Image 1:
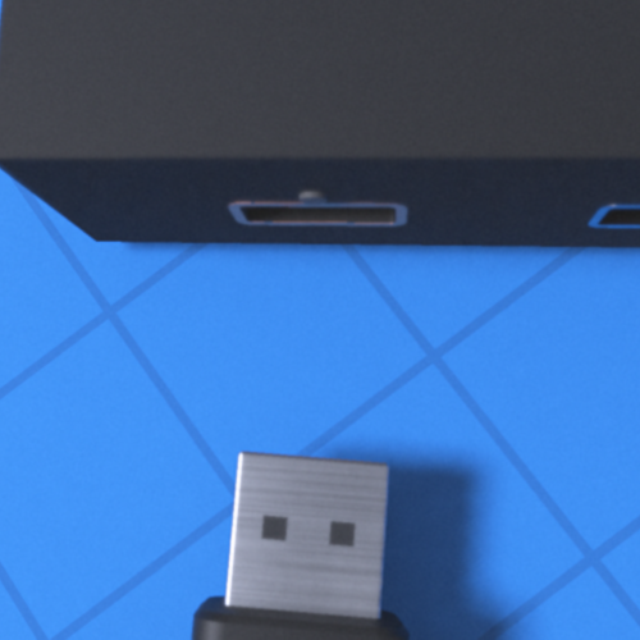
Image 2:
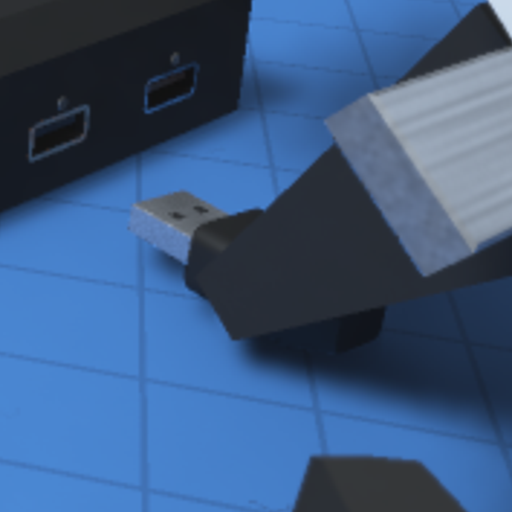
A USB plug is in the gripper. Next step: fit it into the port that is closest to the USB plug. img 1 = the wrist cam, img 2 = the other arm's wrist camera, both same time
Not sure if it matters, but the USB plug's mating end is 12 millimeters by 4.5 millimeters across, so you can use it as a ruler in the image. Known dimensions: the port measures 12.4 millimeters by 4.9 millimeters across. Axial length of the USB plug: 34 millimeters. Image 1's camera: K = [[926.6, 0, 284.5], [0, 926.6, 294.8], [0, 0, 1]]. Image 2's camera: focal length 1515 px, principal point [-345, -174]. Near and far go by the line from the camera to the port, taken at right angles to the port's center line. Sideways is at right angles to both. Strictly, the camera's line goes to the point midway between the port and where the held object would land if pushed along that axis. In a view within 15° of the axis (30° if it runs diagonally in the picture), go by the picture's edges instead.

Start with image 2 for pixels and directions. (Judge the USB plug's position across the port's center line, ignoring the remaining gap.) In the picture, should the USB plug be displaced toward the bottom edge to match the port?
No

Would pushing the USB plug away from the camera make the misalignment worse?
Yes

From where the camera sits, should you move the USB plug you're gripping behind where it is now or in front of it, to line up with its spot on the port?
In front

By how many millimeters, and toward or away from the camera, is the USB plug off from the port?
2.2 mm away from the camera.

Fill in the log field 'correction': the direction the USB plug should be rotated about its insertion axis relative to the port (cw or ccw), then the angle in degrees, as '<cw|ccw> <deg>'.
ccw 6

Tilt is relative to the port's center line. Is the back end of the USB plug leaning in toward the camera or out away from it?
toward

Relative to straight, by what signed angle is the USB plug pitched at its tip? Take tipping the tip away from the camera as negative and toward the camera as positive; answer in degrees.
-2°
